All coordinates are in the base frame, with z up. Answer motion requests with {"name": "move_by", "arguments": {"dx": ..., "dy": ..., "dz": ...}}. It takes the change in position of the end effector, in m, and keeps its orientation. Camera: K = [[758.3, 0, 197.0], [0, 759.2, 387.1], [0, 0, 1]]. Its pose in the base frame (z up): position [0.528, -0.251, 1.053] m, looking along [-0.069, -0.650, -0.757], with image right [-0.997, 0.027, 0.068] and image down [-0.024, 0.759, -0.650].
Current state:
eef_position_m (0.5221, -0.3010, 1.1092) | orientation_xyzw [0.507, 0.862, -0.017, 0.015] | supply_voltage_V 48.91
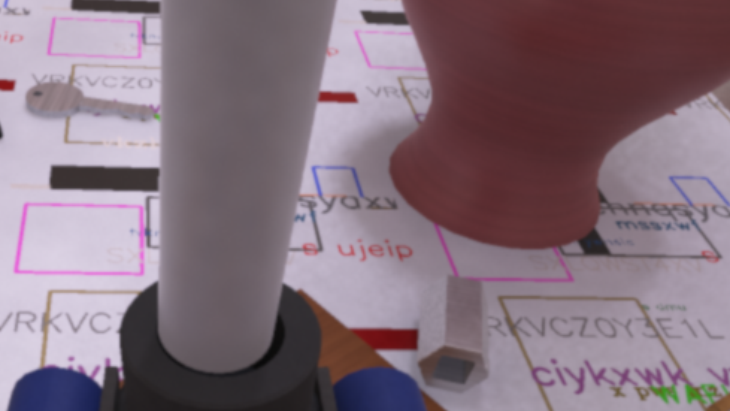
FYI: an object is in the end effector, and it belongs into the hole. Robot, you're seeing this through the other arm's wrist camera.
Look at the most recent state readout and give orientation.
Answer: [0.507, 0.862, -0.017, 0.015]
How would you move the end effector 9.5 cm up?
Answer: {"name": "move_by", "arguments": {"dx": 0.0000, "dy": 0.0000, "dz": 0.0950}}
